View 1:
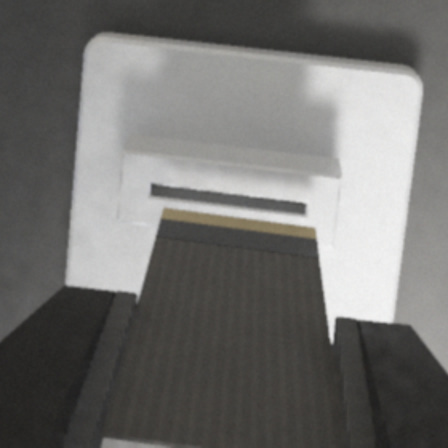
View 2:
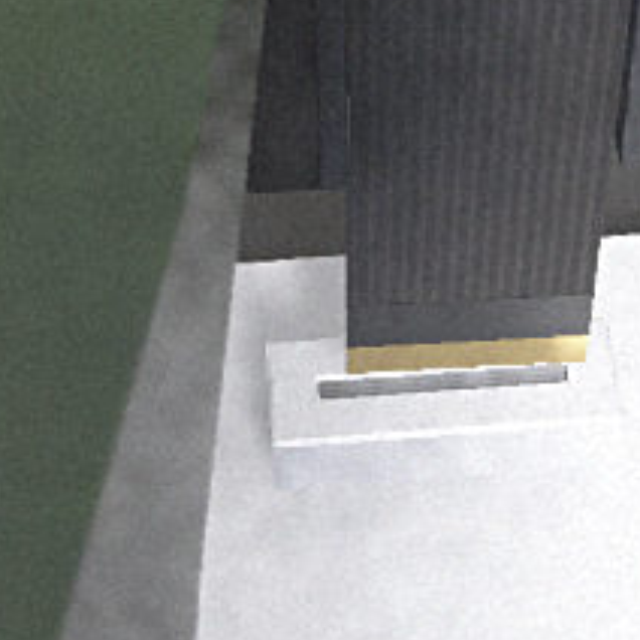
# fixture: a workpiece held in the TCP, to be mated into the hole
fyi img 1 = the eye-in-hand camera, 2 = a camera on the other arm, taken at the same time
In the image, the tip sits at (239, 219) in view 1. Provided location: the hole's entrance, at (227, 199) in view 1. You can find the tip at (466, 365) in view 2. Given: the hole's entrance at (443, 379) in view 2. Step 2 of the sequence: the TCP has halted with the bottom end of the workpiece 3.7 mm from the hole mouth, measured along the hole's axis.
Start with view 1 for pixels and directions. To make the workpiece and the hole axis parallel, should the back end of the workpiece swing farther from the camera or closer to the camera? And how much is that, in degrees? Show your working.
Tip at (239, 219)
30 mm back along its center line: (232, 325)
If it were straight, that would be at (227, 329)
The difference has a component of 4.2 px closer to the camera
At about 9.24 px/mm, that's 4.2 / 9.24 = 0.5 mm
Its back end leans asin(0.5 / 30) = 1° that way, so its tip points farther from the camera
Answer: 1 deg farther

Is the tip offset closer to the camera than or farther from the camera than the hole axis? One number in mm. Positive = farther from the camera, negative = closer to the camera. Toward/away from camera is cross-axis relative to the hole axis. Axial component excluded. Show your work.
View 1: tip at (239, 219), hole at (227, 199)
View 2: tip at (466, 365), hole at (443, 379)
Let g be the gap along the axis, d the offset away from view 1's camera, and s the offset to the right in view 1
s ≈ 1.8 mm
In view 1 it looks 2.2 mm out along the axis: 0.35 g + 0.94 d - 0.02 s = 2.2
In view 2 it looks 1.2 mm out along the axis: 0.52 g - 0.85 d + 0.1 s = 1.2
Solving: g = 3.6 mm, d = 1.0 mm
Answer: 1.0

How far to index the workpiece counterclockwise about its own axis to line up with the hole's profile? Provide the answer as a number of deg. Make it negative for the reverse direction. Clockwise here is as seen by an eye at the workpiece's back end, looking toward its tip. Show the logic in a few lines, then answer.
Across its tip, its midline runs from (164, 209) to (313, 229)
Matched to the hole, that would run from (164, 210) to (314, 228)
So it's rolled about 1° clockwise
Answer: 1

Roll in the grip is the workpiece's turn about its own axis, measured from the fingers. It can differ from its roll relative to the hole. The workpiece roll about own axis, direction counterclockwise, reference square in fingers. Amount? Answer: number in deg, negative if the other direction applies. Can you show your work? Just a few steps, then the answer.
Across its tip, its midline runs from (164, 209) to (313, 229)
Square in the fingers, that would run from (164, 211) to (314, 227)
So it's rolled about 2° clockwise
Answer: -2
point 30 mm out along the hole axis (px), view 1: (213, 301)
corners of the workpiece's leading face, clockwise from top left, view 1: (165, 207), (314, 226), (313, 231), (164, 211)
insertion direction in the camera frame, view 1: [0.08, -0.13, 0.99]
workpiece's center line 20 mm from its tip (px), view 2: (474, 225)
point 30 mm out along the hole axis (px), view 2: (449, 172)
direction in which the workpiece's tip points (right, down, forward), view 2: [0.00, 0.67, 0.74]
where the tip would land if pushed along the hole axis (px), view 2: (465, 388)
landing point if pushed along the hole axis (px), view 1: (240, 208)

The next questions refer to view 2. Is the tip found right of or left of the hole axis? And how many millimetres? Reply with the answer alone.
1.9 mm right

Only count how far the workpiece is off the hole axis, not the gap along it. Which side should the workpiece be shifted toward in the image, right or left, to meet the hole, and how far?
Left, 1.9 mm

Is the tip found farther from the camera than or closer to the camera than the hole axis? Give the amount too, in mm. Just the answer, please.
0.8 mm closer

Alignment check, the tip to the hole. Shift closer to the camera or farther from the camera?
farther
